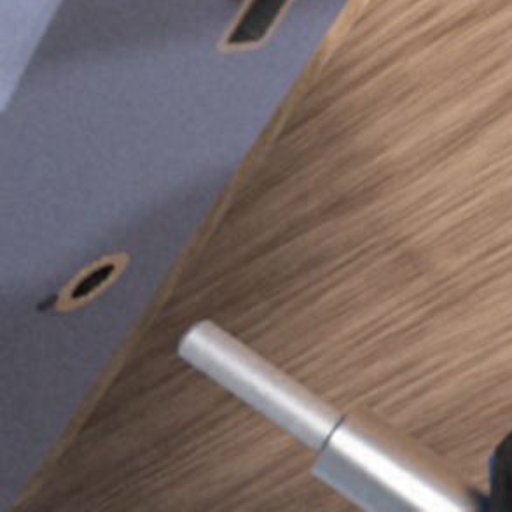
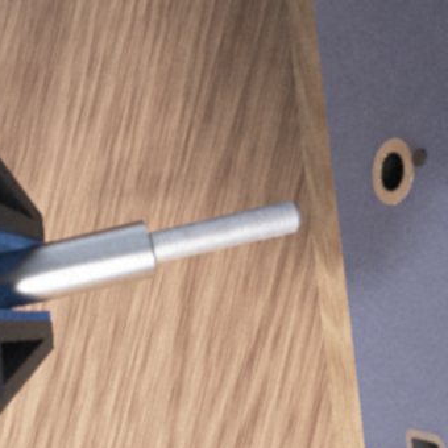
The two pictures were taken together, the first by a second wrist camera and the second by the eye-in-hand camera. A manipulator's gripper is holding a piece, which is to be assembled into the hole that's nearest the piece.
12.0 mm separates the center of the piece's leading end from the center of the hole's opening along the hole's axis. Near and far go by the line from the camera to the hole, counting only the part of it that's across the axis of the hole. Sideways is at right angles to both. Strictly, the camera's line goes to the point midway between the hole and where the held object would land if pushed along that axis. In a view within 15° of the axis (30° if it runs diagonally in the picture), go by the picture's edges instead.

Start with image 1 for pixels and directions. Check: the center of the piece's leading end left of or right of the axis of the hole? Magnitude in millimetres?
2.7 mm right
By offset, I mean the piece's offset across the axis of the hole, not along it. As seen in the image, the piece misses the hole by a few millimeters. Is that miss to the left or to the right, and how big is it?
To the right, 2.7 mm
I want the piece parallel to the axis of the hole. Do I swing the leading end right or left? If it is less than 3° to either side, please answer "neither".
right
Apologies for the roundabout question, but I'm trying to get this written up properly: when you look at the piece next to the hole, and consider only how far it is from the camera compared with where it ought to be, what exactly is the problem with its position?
It's too close to the camera
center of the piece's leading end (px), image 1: (189, 334)
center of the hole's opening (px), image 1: (93, 281)
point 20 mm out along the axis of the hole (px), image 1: (226, 415)
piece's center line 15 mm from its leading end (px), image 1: (311, 419)
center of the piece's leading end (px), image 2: (296, 215)
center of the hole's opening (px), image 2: (392, 171)
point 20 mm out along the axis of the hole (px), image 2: (224, 188)
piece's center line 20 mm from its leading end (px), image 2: (131, 252)
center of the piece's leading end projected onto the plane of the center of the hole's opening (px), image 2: (397, 205)
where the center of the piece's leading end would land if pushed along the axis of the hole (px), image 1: (108, 253)
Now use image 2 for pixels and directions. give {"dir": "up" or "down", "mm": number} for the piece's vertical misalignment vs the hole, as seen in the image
{"dir": "down", "mm": 4.1}
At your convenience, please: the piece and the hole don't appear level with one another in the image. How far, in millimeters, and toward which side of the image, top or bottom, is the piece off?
Toward the bottom, 4.1 mm
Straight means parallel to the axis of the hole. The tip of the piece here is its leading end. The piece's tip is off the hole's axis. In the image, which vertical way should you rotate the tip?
Down
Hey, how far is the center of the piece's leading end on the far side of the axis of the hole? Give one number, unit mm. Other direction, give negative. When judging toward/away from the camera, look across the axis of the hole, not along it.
-1.2
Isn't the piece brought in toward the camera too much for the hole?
Yes
